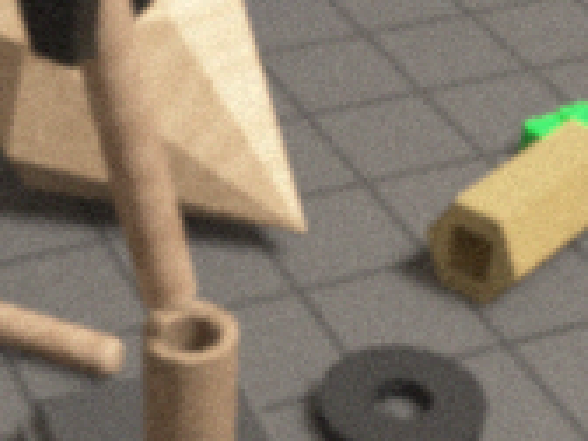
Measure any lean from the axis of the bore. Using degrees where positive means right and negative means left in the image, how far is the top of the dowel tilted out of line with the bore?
-12°
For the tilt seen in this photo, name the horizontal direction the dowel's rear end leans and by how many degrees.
Left, 12°
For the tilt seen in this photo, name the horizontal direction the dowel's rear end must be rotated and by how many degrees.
Right, 12°
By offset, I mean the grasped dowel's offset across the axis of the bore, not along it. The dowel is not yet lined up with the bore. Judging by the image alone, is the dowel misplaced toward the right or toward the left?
Toward the left
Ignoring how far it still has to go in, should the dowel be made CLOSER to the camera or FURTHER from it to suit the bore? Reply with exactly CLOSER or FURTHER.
FURTHER
